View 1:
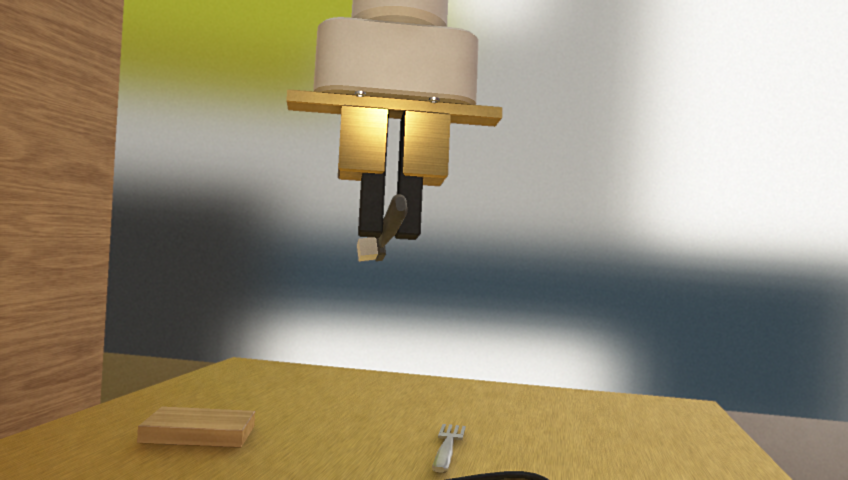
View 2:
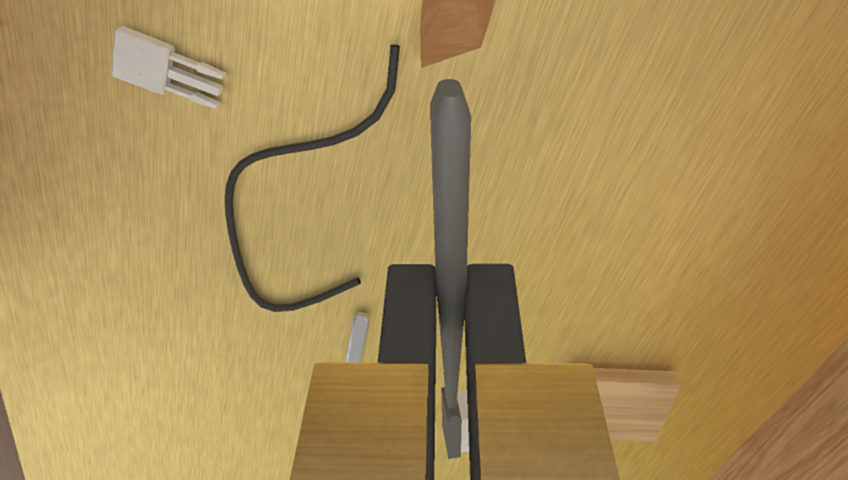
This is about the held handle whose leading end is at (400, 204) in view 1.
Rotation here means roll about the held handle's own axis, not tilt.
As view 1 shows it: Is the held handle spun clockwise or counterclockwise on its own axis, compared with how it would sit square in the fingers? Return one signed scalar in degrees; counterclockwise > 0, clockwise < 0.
+10
